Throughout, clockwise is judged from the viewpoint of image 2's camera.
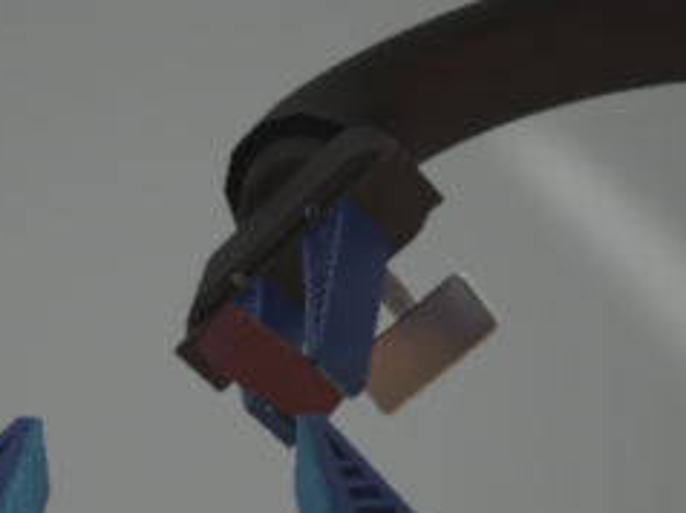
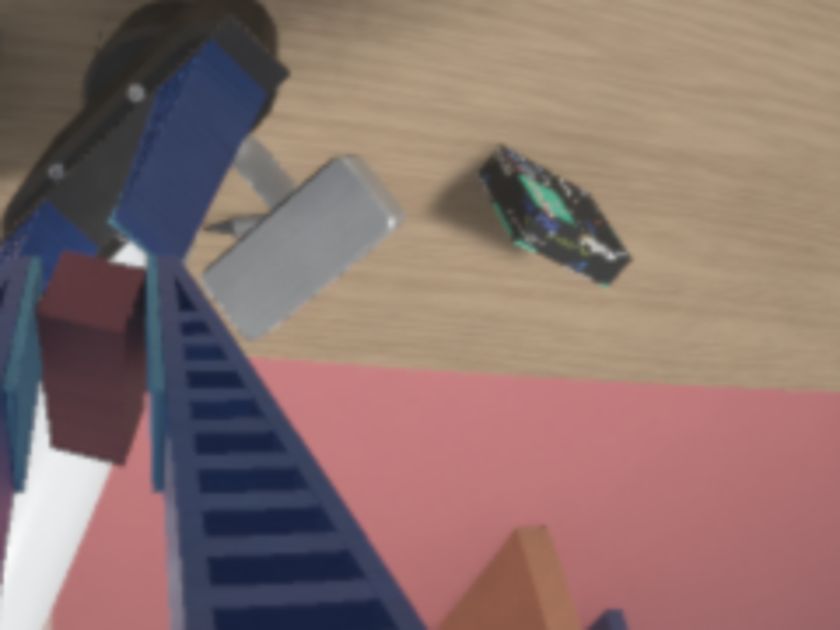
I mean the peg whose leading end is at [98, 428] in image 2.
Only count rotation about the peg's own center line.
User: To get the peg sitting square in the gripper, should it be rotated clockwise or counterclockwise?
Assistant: counterclockwise
